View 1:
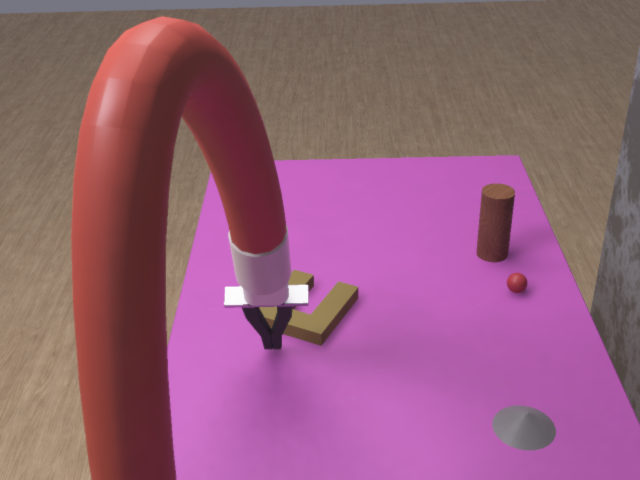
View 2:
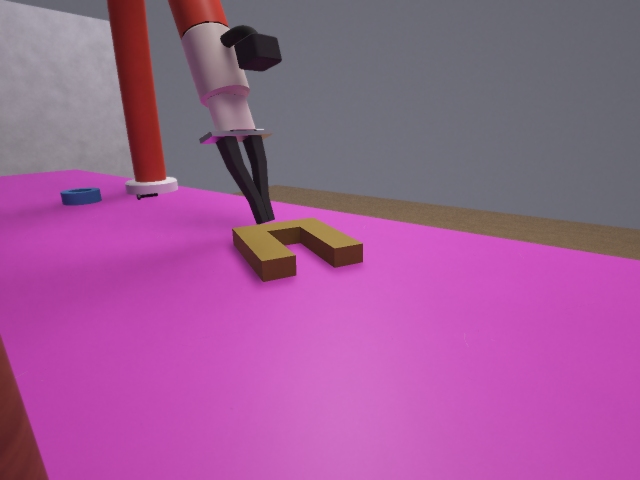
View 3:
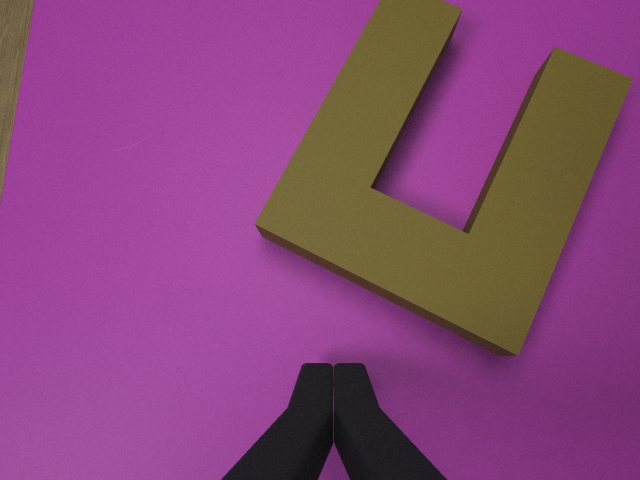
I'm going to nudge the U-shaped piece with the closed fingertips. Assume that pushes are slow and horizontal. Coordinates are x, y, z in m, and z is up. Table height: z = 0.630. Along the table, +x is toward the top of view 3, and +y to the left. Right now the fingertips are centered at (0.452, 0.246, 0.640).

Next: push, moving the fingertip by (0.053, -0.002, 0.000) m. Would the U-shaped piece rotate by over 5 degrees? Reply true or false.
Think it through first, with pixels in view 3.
The push goes from (333, 381) to (338, 220).
In view 3, it goes mostly up.
The center of mass is at (436, 172).
The push's line passes left of the center of mass.
Pushing up, left of the center of mass, turns it clockwise.
Answer: true
